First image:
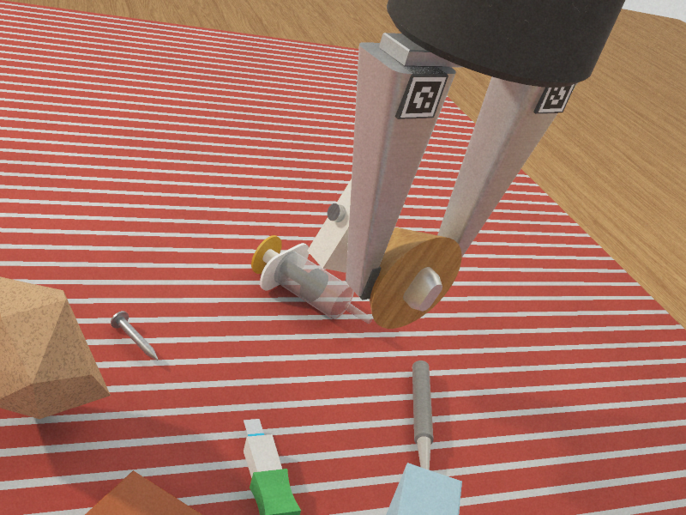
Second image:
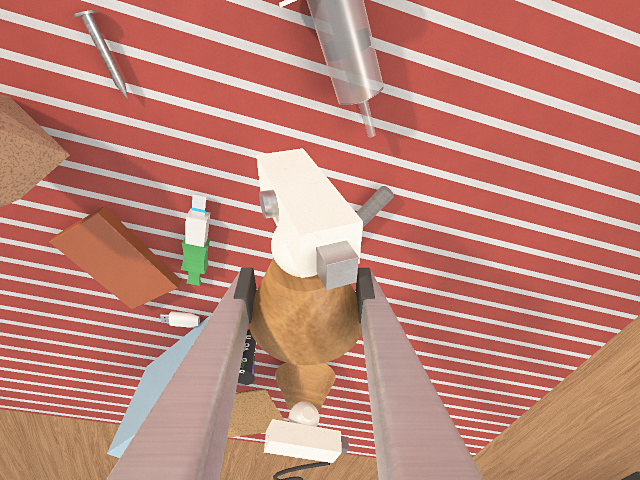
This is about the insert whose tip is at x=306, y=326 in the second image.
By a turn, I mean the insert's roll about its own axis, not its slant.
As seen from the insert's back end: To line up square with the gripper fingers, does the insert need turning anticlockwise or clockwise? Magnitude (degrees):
clockwise, 20°
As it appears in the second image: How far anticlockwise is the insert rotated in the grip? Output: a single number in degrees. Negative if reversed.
20
